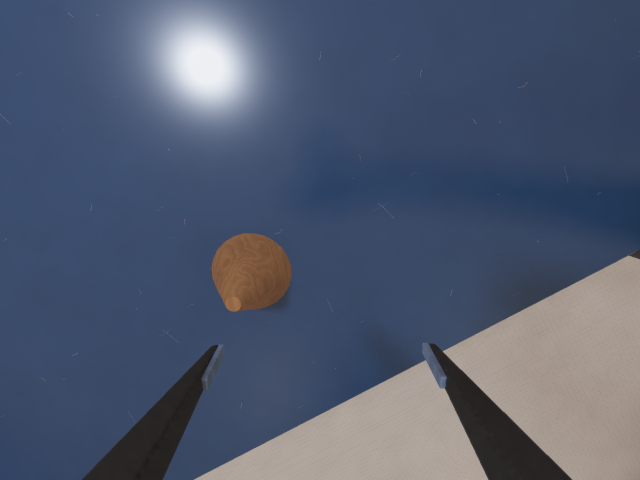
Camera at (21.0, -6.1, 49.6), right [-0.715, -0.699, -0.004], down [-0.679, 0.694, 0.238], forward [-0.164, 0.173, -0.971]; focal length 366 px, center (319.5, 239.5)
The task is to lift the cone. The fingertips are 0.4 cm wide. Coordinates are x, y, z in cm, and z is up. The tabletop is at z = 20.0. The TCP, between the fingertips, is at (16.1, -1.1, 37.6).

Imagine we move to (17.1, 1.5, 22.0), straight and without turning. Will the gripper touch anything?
Yes

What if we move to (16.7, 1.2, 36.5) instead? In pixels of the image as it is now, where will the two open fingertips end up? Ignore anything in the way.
(181, 363) and (360, 361)

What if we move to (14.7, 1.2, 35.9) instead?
(223, 382) and (392, 381)

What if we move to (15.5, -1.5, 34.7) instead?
(258, 317) and (421, 315)

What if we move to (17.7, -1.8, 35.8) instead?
(217, 290) and (396, 288)
